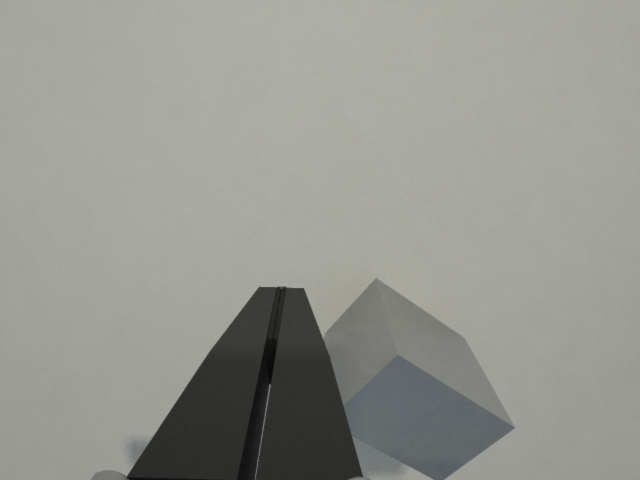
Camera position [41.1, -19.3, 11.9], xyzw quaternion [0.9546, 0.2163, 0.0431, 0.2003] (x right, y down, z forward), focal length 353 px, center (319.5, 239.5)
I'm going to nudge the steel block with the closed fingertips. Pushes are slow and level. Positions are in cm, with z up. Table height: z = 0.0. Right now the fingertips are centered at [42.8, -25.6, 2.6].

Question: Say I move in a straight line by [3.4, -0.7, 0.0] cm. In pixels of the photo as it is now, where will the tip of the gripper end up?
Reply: [369, 359]

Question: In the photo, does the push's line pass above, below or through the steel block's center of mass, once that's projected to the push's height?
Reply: Through it

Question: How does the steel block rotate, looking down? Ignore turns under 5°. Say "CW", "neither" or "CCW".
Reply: neither

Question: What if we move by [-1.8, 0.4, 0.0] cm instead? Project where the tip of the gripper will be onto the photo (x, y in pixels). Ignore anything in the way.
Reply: [232, 276]

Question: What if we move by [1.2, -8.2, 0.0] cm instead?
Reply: [230, 471]
